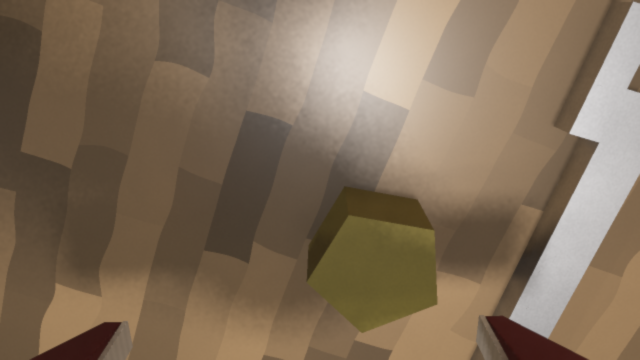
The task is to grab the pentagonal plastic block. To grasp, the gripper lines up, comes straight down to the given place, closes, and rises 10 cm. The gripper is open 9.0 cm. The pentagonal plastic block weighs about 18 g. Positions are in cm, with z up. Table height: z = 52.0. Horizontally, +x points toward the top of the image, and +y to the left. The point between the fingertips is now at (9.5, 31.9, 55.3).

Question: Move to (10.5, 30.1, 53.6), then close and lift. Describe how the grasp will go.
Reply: It's held firmly, and lifts cleanly.

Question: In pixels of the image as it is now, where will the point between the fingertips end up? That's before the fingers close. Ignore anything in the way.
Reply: (368, 262)

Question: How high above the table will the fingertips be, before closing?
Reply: 1.6 cm

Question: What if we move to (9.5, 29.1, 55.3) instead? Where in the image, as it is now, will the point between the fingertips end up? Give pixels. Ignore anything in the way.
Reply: (414, 330)

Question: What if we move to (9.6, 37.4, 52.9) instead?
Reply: (129, 277)

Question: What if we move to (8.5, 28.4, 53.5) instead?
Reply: (421, 319)
